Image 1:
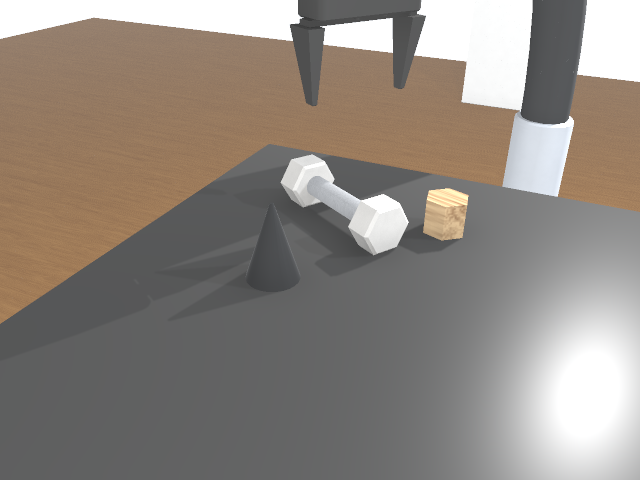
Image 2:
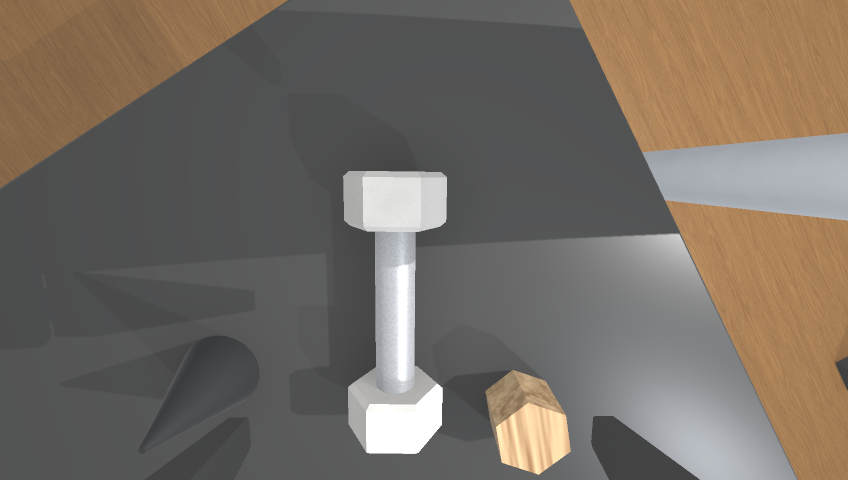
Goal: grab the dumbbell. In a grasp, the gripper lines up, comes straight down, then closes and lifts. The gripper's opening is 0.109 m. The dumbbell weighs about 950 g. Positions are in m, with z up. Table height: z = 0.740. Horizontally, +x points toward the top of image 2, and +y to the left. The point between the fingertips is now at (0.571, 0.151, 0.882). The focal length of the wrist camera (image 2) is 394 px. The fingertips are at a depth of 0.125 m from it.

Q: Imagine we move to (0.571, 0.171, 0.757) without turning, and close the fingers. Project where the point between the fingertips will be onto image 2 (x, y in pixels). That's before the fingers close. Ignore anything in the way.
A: (390, 302)

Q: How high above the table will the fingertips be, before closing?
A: 0.017 m

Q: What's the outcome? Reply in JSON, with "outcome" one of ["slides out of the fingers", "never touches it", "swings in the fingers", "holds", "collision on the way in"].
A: {"outcome": "holds"}

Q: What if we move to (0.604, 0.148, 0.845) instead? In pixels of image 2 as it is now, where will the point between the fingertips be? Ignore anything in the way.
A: (430, 294)

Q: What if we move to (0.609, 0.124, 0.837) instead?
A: (488, 276)

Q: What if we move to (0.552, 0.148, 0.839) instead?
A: (428, 405)

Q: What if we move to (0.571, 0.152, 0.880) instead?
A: (417, 426)
